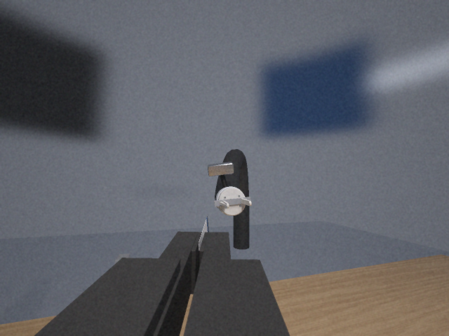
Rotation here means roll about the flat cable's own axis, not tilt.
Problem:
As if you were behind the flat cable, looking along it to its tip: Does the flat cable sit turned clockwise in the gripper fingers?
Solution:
No
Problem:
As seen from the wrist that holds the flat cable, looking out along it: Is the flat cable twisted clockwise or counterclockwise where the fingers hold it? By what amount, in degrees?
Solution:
5° counterclockwise
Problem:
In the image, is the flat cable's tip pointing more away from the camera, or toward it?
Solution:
Away
